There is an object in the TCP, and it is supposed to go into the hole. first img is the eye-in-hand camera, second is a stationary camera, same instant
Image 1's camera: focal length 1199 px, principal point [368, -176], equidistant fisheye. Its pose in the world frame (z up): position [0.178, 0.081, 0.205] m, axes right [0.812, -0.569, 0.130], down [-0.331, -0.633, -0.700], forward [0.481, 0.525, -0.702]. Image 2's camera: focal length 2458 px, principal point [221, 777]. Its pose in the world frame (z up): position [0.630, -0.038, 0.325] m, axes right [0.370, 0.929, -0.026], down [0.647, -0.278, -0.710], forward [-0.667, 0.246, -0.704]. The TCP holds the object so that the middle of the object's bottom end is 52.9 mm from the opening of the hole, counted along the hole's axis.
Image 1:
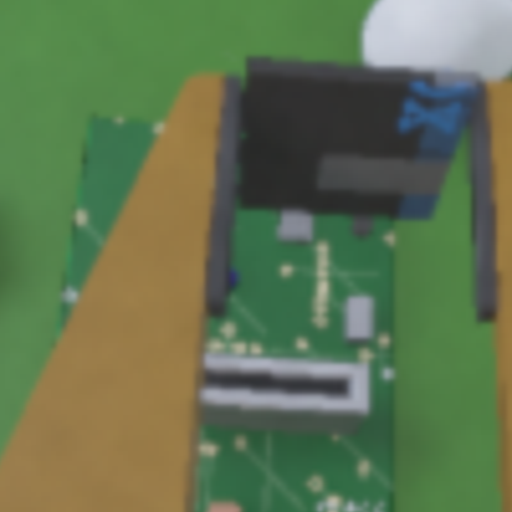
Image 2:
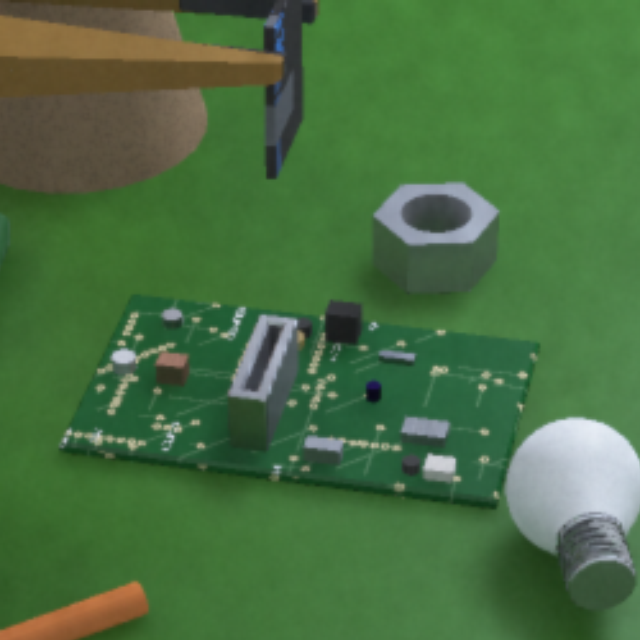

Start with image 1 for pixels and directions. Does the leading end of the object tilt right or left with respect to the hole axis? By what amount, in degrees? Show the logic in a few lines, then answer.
Leading end at [335, 208]
30 mm back along its center line: [361, 82]
If it were straight, that would be at [366, 81]
The difference has a component of 5.1 px left
At about 9.63 px/mm, that's 5.1 / 9.63 = 0.5 mm
Its top leans asin(0.5 / 30) = 1° that way, so its leading end points right
So: 1° right

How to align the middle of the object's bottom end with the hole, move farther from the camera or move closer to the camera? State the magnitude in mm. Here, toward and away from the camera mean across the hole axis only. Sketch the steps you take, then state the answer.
Image 1: leading end at [335, 208], hole at [274, 382]
Image 2: leading end at [284, 149], hole at [263, 355]
Let g be the gap along the axis, d the offset away from image 1's camera, and s the offset to the right in image 1
s ≈ 2.9 mm
In image 1 it looks 22.9 mm out along the axis: 0.31 g + 0.95 d - 0.02 s = 22.9
In image 2 it looks 40.3 mm out along the axis: 0.82 g - 0.23 d - 0.53 s = 40.3
Solving: g = 53.0 mm, d = 6.9 mm
So: 6.9 mm closer

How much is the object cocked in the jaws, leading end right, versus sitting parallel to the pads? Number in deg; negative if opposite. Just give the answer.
-5

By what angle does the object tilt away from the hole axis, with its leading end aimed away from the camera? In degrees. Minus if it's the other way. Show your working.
Leading end at [335, 208]
30 mm back along its center line: [361, 82]
If it were straight, that would be at [366, 81]
The difference has a component of 1.5 px closer to the camera
At about 7.99 px/mm, that's 1.5 / 7.99 = 0.2 mm
Its top leans asin(0.2 / 30) = 0° that way
So: 0
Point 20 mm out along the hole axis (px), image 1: [282, 341]
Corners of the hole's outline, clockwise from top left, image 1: [196, 367], [351, 378], [351, 395], [195, 384]
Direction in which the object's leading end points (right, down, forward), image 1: [-0.11, 0.70, 0.71]
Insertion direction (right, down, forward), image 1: [-0.13, 0.70, 0.70]
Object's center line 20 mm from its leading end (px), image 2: [283, 56]
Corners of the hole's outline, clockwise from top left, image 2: [269, 322], [282, 323], [256, 389], [242, 388]
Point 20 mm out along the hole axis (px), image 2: [261, 276]
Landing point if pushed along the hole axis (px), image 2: [286, 369]
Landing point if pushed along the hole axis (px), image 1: [300, 349]
